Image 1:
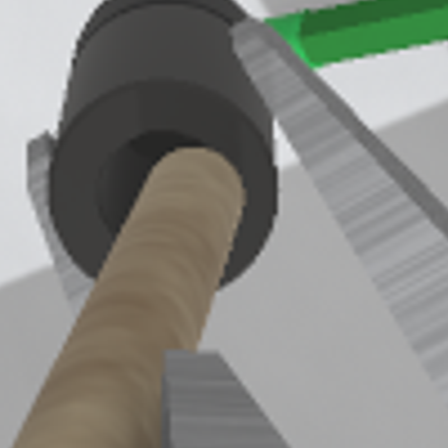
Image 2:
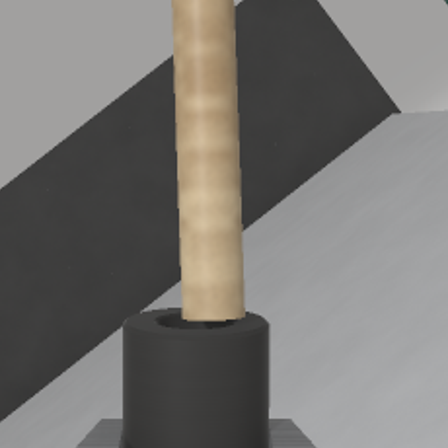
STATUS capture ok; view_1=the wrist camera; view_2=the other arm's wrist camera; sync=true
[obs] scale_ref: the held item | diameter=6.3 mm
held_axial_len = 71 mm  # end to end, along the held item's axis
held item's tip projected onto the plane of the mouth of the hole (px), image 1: (194, 193)

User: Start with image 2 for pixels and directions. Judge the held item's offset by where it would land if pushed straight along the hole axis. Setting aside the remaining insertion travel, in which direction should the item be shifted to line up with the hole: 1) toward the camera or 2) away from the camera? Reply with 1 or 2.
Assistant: 2

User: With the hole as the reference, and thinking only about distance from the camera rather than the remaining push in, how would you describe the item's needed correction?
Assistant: Further from the camera
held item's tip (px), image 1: (194, 196)
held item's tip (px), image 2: (213, 317)
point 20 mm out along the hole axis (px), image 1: (155, 300)
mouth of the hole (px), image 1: (162, 193)
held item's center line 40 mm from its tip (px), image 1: (118, 381)
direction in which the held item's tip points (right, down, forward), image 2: [0.03, 1.00, -0.02]

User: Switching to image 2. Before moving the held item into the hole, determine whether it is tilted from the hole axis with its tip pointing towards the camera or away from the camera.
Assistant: towards

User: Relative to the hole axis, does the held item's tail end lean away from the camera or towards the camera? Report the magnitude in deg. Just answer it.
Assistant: away, 6°
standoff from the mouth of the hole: 0.5 mm
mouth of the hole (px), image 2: (196, 320)
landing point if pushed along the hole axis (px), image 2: (213, 322)
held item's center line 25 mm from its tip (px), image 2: (205, 69)

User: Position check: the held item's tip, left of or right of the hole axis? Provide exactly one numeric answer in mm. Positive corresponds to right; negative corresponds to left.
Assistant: 1.8

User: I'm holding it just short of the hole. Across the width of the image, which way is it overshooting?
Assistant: To the right.
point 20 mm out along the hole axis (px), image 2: (196, 123)
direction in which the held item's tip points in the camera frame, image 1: [0.14, -0.05, 0.99]

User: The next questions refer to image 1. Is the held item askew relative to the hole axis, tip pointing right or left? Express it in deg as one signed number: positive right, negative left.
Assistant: 5

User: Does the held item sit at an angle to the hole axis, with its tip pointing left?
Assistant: no
